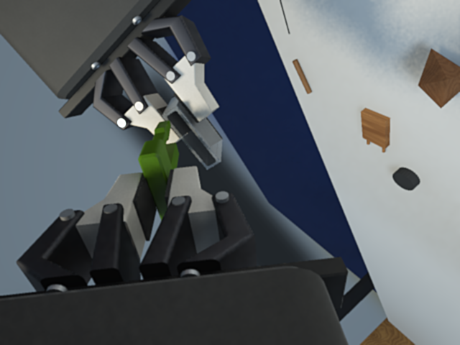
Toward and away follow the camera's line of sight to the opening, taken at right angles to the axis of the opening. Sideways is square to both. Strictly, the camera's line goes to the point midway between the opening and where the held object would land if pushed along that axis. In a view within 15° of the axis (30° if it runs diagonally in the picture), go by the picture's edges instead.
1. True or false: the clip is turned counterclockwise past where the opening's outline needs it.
False
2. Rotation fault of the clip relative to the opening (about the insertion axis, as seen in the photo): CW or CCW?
CW
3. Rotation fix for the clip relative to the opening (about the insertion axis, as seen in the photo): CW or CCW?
CCW
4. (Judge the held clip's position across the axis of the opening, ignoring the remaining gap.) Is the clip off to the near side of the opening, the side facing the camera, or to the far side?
far
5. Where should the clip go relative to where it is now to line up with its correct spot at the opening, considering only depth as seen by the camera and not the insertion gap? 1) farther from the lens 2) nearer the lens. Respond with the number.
2
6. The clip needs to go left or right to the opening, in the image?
Right
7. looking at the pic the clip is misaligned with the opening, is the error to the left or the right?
to the left
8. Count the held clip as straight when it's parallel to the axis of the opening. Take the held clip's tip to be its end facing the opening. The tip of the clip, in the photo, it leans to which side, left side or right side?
left
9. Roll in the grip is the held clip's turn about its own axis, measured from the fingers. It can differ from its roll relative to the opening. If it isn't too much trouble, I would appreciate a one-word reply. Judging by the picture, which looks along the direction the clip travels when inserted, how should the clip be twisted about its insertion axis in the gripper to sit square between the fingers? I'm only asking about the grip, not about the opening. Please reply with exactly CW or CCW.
CW
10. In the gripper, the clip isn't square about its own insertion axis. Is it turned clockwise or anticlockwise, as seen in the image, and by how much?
anticlockwise, 4°
